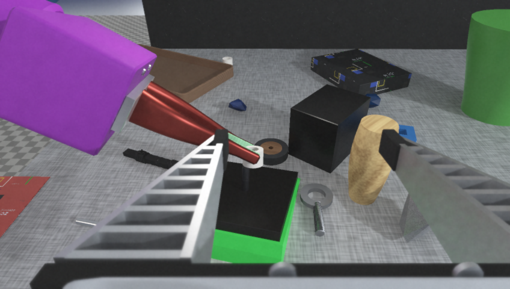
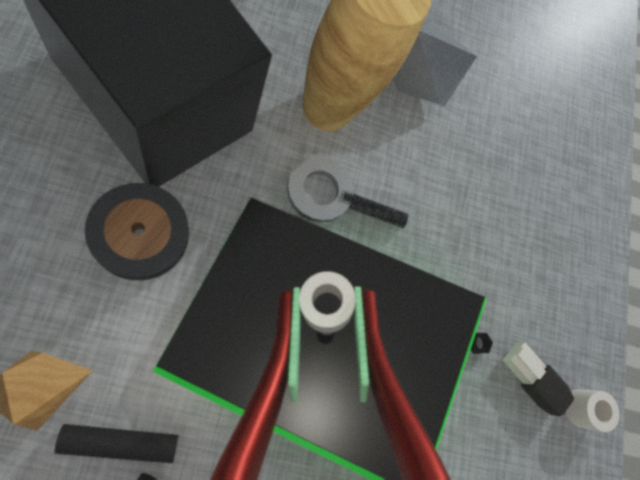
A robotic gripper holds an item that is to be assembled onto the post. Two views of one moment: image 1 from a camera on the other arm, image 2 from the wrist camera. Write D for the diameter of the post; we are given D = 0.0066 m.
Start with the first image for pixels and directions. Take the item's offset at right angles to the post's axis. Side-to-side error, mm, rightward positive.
5.8 mm

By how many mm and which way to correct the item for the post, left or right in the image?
5.8 mm left

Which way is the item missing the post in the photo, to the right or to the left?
It's missing it to the right.

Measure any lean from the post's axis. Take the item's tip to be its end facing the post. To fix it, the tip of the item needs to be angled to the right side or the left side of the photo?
It needs to be angled to the left side.

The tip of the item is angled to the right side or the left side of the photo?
It is angled to the right side.

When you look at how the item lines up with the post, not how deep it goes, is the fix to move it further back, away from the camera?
No

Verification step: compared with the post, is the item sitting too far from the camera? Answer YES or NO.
YES
